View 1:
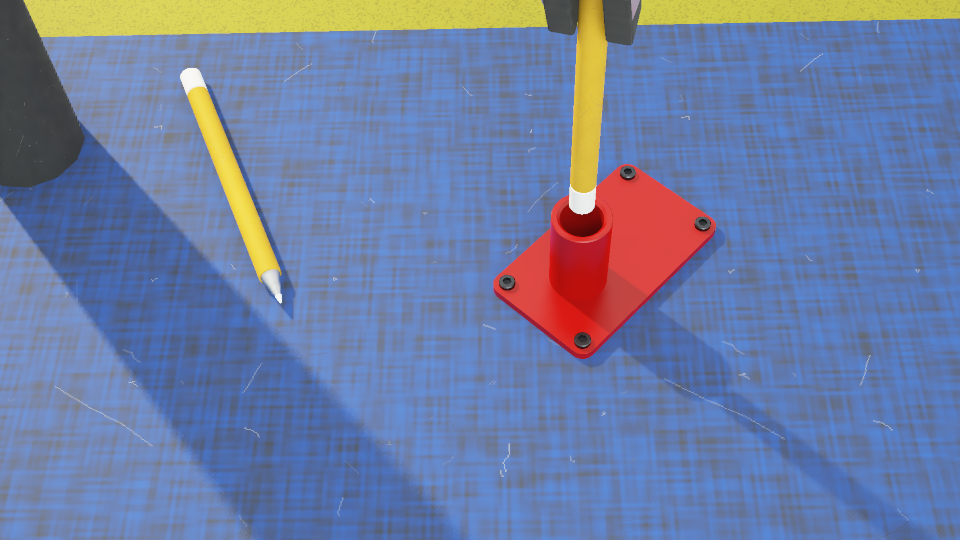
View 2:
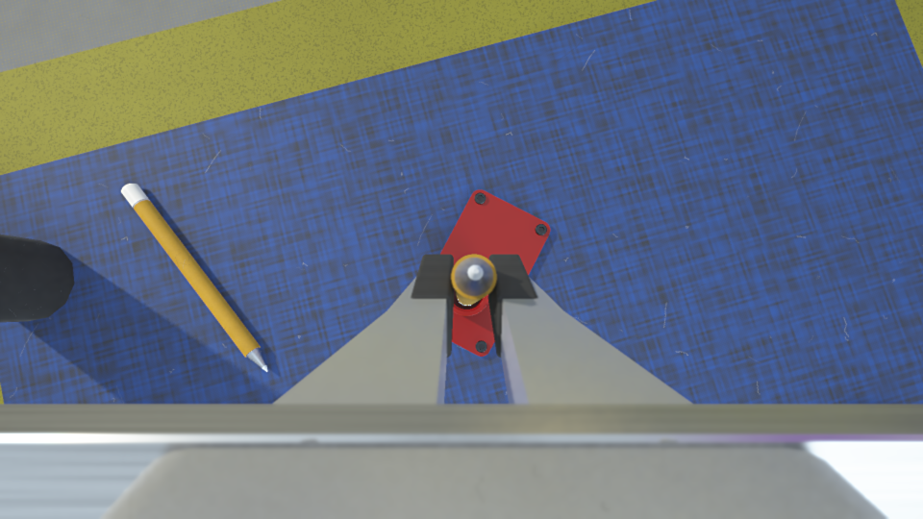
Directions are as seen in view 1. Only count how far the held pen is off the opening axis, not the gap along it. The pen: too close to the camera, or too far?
Too close
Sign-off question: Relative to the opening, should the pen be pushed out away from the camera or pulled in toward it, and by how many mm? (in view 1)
Out away from the camera, 1.9 mm
